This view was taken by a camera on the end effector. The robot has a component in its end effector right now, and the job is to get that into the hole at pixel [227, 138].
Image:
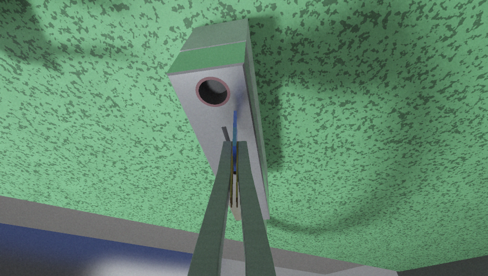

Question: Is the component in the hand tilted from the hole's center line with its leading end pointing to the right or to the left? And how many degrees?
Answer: Left, 3°
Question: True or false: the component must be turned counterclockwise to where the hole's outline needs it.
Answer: True
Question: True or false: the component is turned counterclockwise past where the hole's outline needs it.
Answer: False
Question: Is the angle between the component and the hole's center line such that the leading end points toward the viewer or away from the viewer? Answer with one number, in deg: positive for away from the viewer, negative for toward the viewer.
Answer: 1
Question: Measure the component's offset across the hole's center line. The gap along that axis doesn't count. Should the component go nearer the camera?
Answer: No
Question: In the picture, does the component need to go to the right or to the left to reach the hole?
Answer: It needs to go to the left.
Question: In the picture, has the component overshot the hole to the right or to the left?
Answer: It has overshot to the right.
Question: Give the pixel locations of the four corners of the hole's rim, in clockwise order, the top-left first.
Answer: (221, 127), (225, 126), (232, 148), (228, 148)
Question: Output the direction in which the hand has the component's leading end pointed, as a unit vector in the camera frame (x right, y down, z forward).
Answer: [-0.02, -0.71, 0.71]
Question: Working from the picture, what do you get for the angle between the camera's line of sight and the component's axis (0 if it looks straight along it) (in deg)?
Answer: 41°
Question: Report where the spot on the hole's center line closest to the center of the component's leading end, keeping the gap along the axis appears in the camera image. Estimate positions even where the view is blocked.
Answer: (226, 145)
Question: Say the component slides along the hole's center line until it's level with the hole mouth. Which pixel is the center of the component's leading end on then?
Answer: (236, 117)
